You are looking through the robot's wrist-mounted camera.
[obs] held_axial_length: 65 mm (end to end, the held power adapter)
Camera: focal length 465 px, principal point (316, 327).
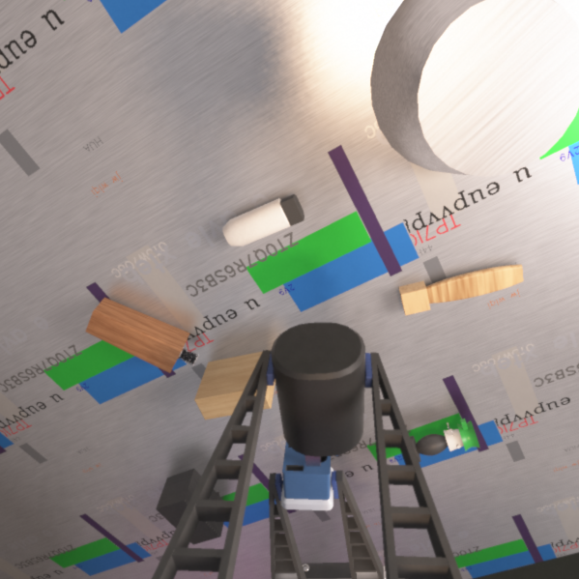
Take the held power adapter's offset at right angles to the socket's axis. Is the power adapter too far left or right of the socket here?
right

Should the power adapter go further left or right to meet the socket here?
left

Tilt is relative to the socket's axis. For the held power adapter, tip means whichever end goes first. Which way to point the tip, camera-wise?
Toward the camera.

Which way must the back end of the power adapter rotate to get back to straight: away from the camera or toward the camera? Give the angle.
Away from the camera, 4°

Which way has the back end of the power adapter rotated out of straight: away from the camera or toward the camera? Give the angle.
Toward the camera, 4°

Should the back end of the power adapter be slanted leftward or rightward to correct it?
It should be slanted rightward.

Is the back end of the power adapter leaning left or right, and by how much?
Left, 3°
